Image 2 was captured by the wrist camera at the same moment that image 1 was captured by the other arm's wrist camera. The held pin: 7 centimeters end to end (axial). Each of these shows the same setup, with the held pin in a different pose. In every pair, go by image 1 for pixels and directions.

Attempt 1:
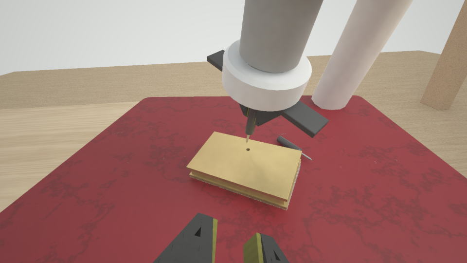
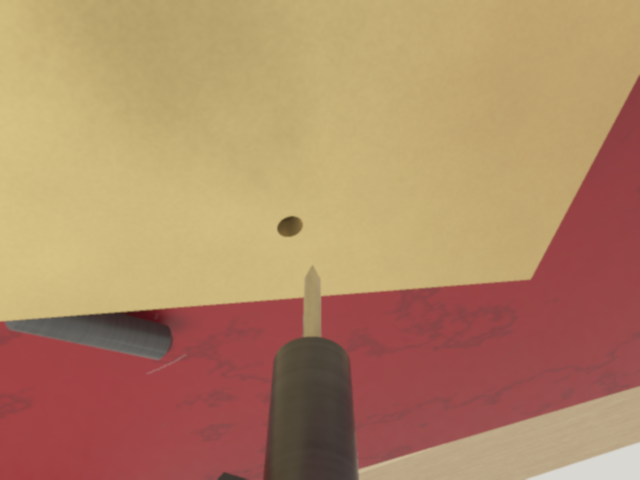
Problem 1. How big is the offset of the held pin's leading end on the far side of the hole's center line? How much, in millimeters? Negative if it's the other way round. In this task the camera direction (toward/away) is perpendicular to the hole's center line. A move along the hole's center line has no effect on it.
0.7
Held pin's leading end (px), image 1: (246, 143)

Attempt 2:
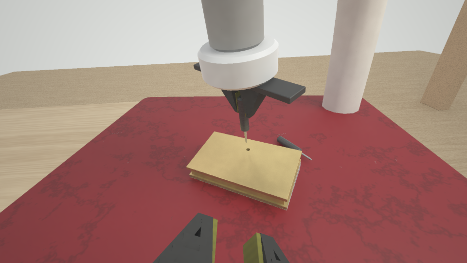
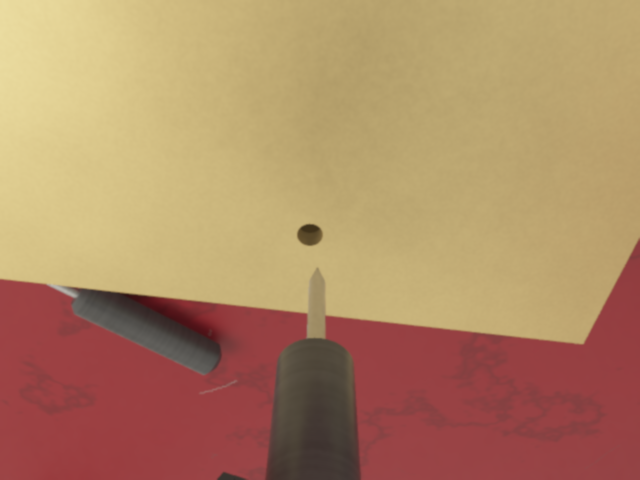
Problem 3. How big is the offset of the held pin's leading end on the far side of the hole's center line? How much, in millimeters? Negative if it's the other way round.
0.2
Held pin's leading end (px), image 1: (246, 143)

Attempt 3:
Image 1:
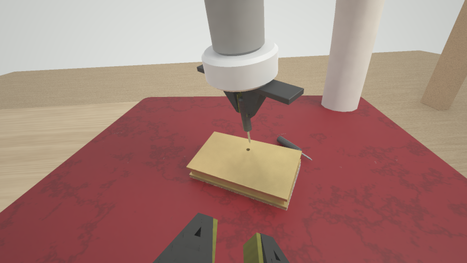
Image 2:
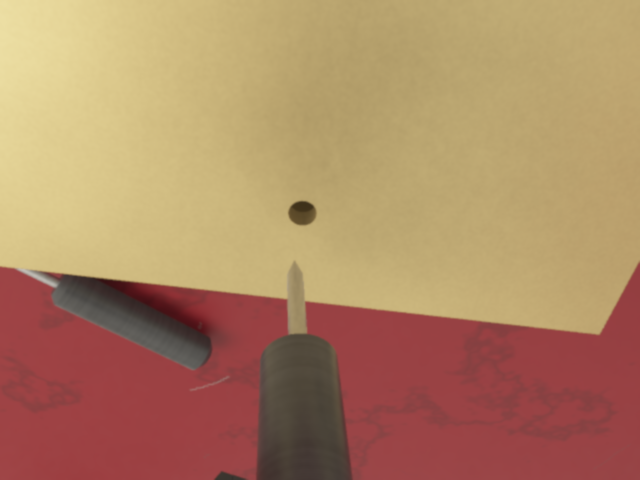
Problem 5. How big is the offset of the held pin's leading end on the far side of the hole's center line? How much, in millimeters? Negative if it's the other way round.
5.8
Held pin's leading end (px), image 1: (250, 143)
